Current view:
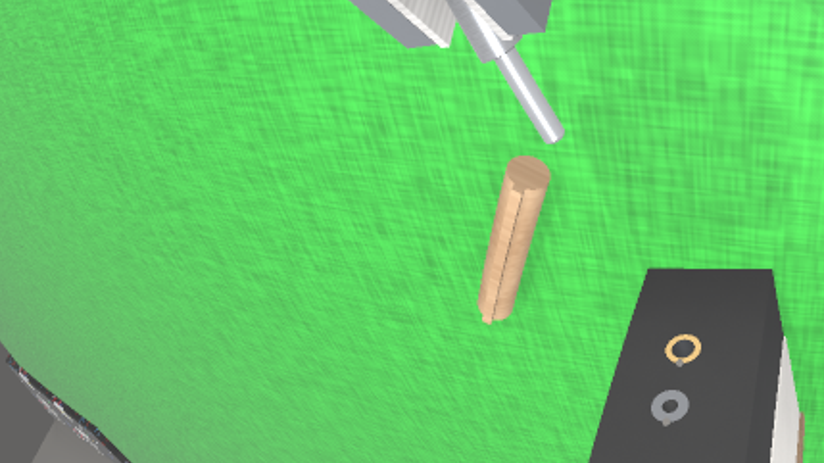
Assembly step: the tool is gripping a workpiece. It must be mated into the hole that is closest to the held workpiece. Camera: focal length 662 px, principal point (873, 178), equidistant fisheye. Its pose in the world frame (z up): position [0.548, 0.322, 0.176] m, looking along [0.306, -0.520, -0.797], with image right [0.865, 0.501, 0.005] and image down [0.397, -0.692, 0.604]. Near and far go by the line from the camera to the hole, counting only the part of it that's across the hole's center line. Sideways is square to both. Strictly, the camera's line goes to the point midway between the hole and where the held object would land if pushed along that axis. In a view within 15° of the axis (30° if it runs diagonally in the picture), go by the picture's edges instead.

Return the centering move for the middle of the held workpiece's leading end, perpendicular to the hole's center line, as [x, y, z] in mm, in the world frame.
[0.2, 0.1, -3.8]
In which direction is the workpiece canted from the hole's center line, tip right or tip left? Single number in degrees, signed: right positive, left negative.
14
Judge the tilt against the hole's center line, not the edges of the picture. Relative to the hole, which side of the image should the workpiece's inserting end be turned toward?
Left
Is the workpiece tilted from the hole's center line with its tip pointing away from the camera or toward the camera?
toward
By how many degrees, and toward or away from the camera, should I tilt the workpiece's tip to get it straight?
10 degrees, away from the camera.
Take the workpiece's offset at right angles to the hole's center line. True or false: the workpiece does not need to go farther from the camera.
False
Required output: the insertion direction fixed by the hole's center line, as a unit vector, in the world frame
[0.51, -0.86, 0.00]
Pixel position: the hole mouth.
(669, 406)
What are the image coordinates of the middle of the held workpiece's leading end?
(556, 139)
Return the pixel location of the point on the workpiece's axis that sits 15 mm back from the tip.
(511, 65)
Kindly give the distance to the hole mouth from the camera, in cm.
17.3 cm
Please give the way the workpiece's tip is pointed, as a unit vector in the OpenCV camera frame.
[0.31, 0.76, 0.57]
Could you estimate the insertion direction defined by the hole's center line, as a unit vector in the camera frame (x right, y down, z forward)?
[0.01, 0.80, 0.60]
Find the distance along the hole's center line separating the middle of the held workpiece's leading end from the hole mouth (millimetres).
83 mm
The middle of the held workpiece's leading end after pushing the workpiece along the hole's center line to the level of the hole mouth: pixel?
(666, 418)
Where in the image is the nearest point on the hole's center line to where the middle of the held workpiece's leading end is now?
(566, 126)
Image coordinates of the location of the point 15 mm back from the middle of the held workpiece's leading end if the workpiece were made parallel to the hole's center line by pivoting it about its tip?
(533, 59)
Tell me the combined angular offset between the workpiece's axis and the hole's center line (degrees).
17 deg
